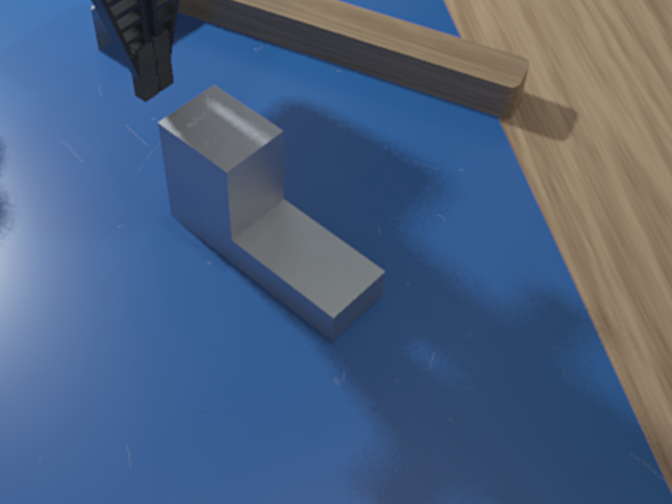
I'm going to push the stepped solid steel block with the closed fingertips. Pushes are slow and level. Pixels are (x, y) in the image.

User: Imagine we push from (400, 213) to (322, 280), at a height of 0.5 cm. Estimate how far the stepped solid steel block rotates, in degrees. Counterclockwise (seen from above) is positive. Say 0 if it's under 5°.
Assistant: -23
